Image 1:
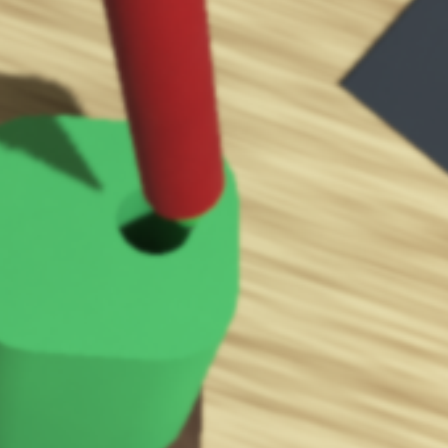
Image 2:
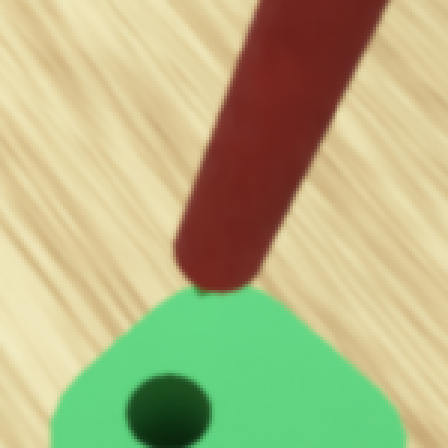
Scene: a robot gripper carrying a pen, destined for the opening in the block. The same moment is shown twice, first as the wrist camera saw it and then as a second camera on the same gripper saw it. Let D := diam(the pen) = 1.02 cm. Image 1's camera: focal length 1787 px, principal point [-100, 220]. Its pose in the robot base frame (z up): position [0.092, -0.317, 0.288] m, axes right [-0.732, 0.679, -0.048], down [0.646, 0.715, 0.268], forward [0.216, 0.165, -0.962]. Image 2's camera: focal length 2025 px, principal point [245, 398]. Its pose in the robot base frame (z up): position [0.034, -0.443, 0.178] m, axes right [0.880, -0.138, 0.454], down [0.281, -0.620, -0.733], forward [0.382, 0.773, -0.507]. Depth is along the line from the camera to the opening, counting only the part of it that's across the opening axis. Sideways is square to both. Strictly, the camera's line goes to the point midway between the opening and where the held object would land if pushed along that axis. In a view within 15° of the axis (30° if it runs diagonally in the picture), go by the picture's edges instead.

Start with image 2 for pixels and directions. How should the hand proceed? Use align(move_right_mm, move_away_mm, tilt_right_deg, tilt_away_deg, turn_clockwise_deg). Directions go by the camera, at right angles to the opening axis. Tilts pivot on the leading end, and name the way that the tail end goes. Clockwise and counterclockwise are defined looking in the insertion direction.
align(-4.7, -7.4, -9, 8, 0)
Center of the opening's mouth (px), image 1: [154, 220]
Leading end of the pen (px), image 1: [189, 226]
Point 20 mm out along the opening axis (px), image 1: [174, 156]
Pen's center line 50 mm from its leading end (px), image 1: [159, 34]
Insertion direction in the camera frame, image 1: [0.00, 0.41, 0.91]
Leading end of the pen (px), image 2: [201, 292]
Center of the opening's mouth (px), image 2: [169, 413]
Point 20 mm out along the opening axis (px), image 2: [162, 340]
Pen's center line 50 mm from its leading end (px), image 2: [276, 111]
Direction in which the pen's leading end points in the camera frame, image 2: [-0.16, 0.29, 0.94]
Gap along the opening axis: 17 mm
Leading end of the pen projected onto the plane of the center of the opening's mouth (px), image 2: [203, 356]
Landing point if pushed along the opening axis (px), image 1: [171, 277]
